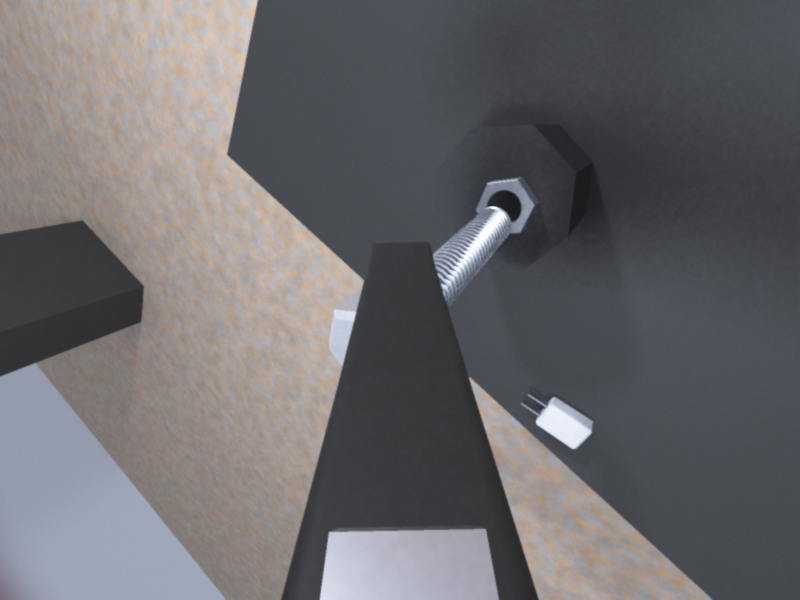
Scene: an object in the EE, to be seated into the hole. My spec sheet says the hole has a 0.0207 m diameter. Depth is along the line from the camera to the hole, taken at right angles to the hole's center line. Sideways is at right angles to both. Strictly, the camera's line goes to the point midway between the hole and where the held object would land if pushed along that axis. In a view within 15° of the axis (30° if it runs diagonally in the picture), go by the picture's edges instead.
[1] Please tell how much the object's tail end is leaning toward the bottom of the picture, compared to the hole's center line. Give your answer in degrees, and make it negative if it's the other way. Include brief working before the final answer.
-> Tip at [493, 224]
50 mm back along its center line: [455, 264]
If it were straight, that would be at [455, 247]
The difference has a component of 14.2 px toward the bottom of the picture
At about 2.29 px/mm, that's 14.2 / 2.29 = 6.2 mm
Its tail end leans asin(6.2 / 50) = 7° that way, so its tip points toward the top of the picture
=> 7
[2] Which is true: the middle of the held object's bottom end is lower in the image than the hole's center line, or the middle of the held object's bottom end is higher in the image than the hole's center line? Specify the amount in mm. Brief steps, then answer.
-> Tip at [493, 224], hole at [503, 208]
Gap along the axis ≈ 25.5 mm
Pushed straight in, it lands at [508, 215]
Its miss has a component of 8.3 px toward the bottom of the picture
Scale that way ≈ 1.72 px/mm
Offset = 8.3 / 1.72 = 4.8 mm
=> Lower, 4.8 mm
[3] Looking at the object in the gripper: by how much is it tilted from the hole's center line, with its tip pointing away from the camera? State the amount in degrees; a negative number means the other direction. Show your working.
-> If it were straight, the object would be seen about 22° from end-on
It's seen about 28° from end-on
Its tail end leans 28 - 22 = 6° further from the camera, so its tip points nearer to the camera
=> -6
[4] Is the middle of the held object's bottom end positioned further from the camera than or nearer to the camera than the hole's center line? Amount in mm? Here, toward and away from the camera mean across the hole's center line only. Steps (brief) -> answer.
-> Tip at [493, 224], hole at [503, 208]
Gap along the axis ≈ 25.5 mm
Pushed straight in, it lands at [508, 215]
Its miss has a component of 0.6 px nearer to the camera
Scale that way ≈ 1.71 px/mm
Offset = 0.6 / 1.71 = 0.4 mm
=> Nearer, 0.4 mm
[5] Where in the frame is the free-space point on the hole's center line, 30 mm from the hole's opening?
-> [485, 218]
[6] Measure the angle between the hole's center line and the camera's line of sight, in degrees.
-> 20°
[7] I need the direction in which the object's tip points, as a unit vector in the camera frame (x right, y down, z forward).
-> [0.51, -0.49, 0.70]
